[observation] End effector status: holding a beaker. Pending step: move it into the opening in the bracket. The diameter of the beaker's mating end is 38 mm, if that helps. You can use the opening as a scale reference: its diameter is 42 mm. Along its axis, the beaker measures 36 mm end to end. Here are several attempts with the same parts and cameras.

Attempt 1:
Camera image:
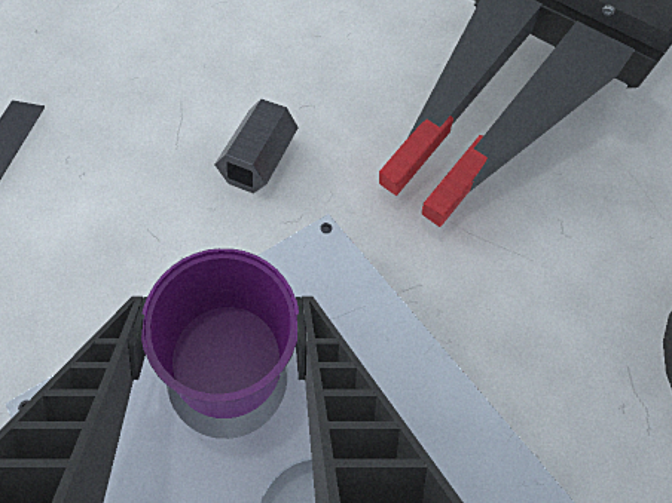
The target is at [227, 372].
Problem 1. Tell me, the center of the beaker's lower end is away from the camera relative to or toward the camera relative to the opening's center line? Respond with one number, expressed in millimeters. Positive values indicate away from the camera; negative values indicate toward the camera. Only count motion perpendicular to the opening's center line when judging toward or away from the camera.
3
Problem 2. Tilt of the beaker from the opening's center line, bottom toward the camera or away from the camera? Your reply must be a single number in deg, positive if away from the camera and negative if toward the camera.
0
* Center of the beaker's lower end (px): [226, 358]

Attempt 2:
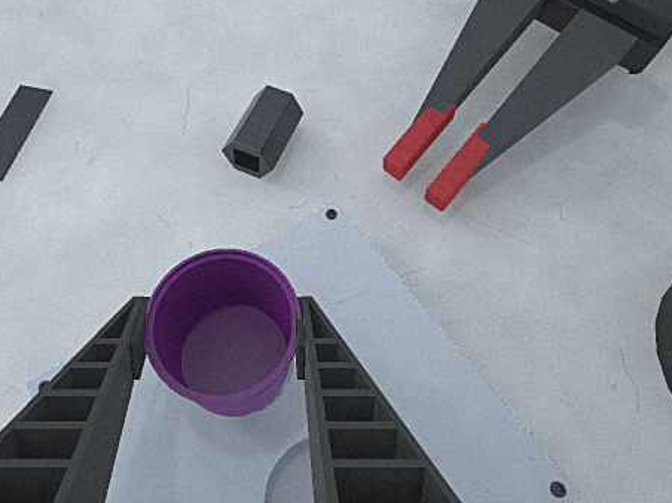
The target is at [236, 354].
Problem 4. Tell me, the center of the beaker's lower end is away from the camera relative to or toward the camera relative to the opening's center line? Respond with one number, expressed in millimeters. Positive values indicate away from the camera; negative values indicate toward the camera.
-4
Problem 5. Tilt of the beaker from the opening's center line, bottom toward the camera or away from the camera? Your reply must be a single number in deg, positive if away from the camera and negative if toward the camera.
-2
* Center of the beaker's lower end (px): [234, 356]

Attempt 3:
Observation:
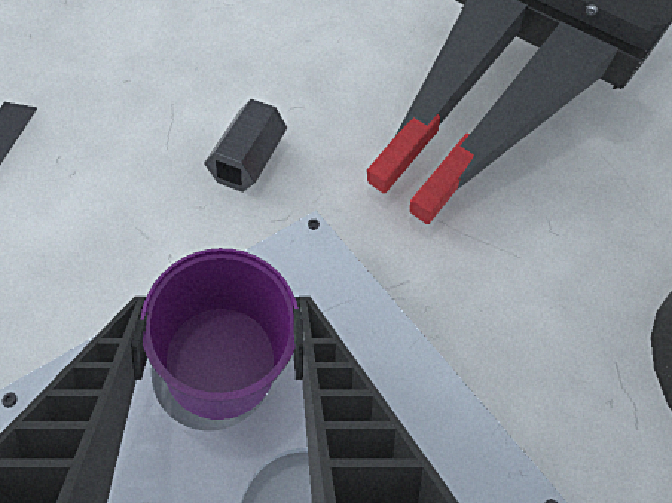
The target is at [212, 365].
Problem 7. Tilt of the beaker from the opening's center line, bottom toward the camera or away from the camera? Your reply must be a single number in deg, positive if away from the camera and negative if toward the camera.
1
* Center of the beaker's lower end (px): [220, 360]

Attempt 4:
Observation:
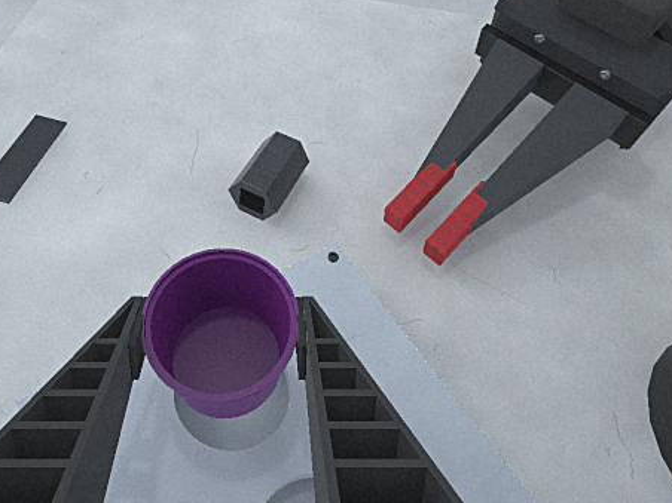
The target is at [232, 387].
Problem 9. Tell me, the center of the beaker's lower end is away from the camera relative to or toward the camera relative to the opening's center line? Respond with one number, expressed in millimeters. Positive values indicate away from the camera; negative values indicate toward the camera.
3
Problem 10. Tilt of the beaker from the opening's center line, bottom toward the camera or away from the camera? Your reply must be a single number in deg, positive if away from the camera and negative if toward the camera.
4
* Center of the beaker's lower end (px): [226, 358]

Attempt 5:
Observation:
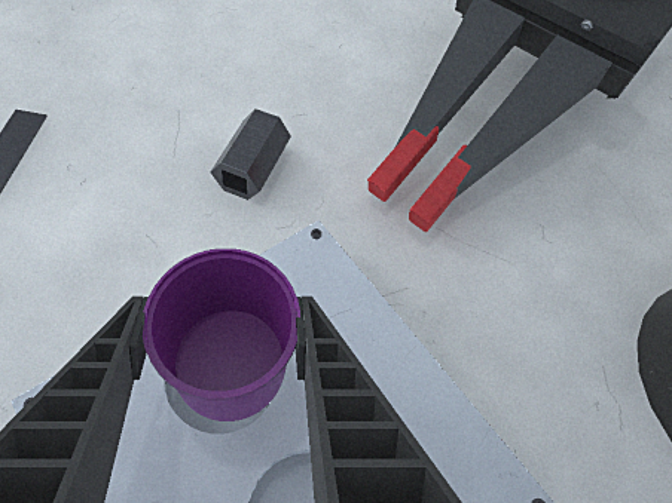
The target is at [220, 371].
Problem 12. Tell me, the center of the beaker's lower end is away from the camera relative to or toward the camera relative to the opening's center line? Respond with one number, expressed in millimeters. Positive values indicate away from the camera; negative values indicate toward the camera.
-3
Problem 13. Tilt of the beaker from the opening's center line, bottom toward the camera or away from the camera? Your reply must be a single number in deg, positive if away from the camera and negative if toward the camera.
-3
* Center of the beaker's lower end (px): [229, 361]

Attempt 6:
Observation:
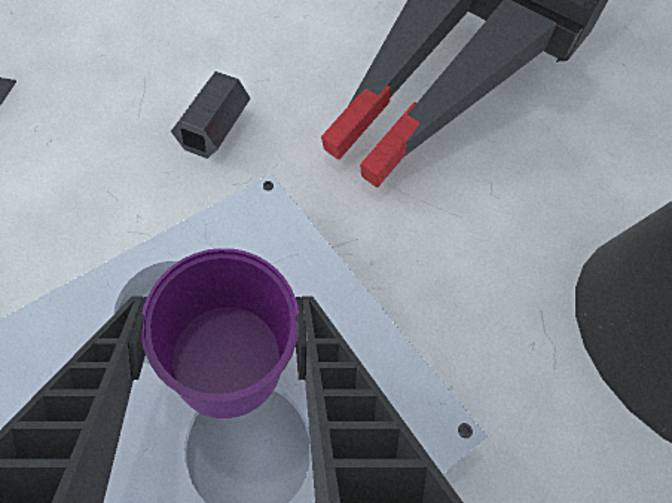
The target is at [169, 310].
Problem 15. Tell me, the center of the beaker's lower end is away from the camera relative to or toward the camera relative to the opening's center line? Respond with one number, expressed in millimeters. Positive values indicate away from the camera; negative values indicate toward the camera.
-29
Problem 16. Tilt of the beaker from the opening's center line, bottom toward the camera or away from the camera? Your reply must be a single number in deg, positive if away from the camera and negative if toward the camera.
0
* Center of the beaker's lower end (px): [226, 358]

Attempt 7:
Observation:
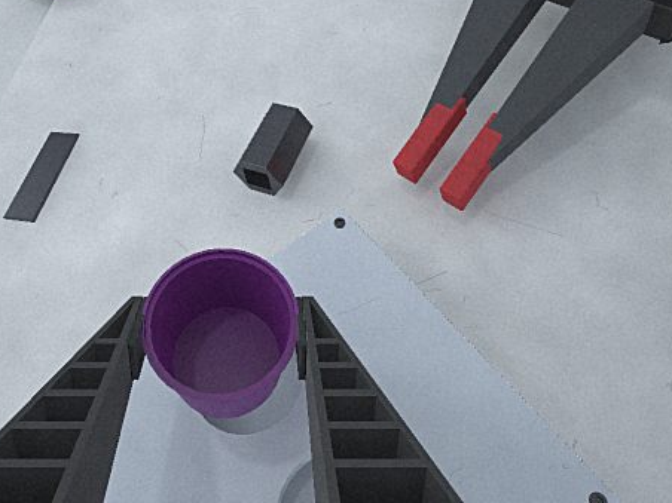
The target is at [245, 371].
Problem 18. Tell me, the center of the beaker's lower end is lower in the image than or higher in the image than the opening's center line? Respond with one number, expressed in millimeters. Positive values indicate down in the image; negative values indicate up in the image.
0
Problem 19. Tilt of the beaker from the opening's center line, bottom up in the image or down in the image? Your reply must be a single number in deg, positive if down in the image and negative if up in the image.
-1
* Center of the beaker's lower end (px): [226, 358]

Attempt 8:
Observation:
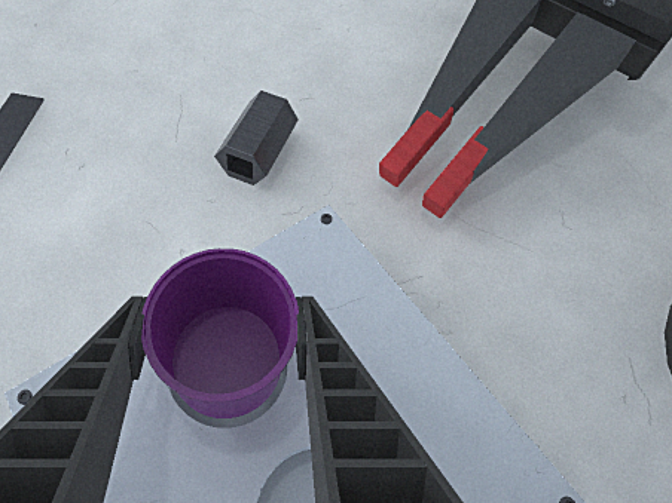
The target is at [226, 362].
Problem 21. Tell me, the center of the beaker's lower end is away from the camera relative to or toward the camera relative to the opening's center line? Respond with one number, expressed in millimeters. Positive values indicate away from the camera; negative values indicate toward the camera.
0
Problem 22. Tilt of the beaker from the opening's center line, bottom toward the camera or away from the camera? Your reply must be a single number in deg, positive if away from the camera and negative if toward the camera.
0
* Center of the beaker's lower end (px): [226, 358]
